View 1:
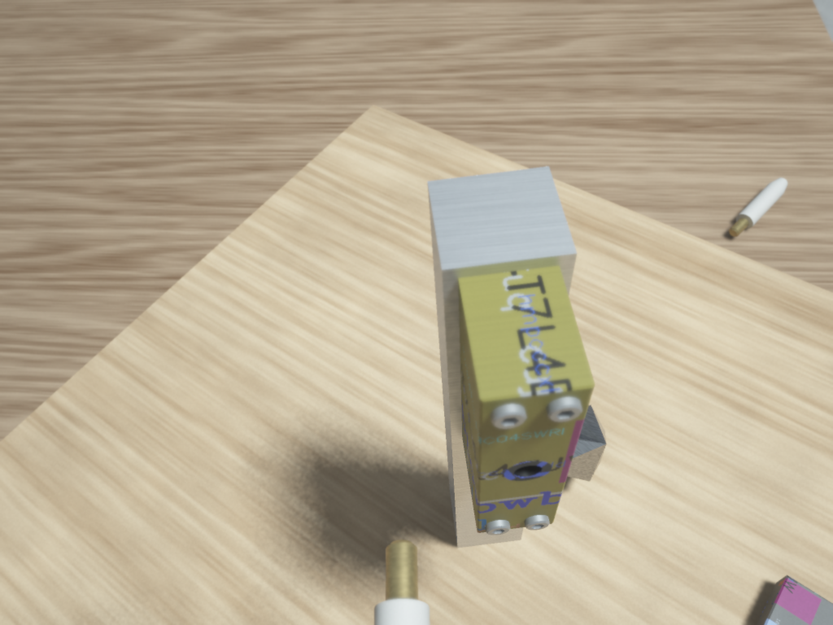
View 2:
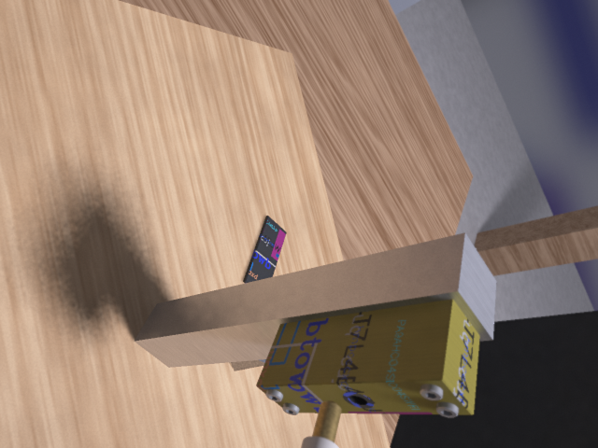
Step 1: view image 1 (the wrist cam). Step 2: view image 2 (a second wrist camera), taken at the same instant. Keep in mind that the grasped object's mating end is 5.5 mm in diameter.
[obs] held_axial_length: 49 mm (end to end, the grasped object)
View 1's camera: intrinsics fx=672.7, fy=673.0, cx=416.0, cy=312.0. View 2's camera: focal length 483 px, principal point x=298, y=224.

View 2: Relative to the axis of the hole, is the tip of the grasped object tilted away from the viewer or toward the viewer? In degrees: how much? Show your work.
Tip at x=331, y=405
10 mm back along its center line: x=322, y=442
If it were straight, that would be at x=320, y=444
The difference has a component of 1.8 px toward the viewer
At about 1.39 px/mm, that's 1.8 / 1.39 = 1.3 mm
Its rear end leans asin(1.3 / 10) = 7° that way, so its tip points away from the viewer
Answer: 7° away
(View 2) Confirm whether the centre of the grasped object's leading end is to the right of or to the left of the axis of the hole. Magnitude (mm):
6.8 mm left
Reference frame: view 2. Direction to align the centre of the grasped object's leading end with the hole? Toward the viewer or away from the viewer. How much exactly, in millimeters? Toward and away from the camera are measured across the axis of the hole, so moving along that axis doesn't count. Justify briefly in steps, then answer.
View 2: tip at x=331, y=405, hole at x=358, y=400
View 1: tip at x=401, y=544, hole at x=527, y=471
Let g be the gap along the axis, d the offset away from view 2's camera, and s the offset to the right in view 2
s ≈ -6.8 mm
In view 2 it looks 3.0 mm out along the axis: 0.92 g + 0.39 d + 0.01 s = 3.0
In view 1 it looks -24.5 mm across the axis (right is positive): 0.67 d + 0.74 s = -24.5
Solving: g = 15.7 mm, d = -29.1 mm
Answer: 29.1 mm away
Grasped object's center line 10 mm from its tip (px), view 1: x=401, y=602
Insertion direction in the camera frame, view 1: [-0.10, -0.80, 0.58]
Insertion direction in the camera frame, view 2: [0.31, -0.70, 0.64]
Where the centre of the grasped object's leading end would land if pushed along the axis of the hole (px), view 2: x=346, y=350
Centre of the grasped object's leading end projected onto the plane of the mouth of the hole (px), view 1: x=394, y=461
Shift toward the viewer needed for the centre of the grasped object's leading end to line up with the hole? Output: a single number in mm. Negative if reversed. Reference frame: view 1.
-14.6
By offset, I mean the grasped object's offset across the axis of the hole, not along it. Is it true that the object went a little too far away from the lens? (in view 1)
No
